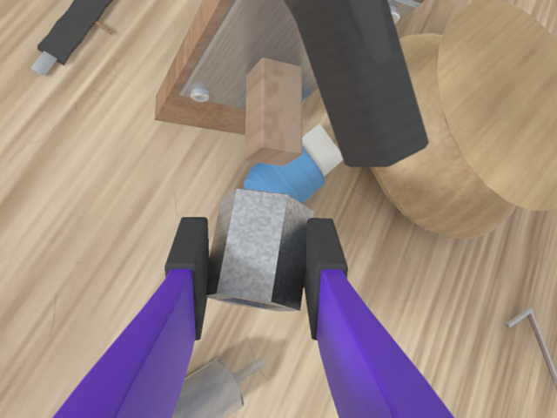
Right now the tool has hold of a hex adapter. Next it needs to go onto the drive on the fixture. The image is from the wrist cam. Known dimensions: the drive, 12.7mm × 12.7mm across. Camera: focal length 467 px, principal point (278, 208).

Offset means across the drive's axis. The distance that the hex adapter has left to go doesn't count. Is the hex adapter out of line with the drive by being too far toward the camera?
Yes
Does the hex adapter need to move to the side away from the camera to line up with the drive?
Yes
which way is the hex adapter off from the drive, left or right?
left
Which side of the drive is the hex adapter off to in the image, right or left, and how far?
Left, 2 mm
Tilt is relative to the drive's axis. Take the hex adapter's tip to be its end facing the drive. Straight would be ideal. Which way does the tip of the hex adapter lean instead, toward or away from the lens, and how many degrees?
Away from the lens, 5°
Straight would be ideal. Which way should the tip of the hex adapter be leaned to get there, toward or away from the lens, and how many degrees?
Toward the lens, 5°
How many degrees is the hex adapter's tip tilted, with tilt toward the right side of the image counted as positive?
9°
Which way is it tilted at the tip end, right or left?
right
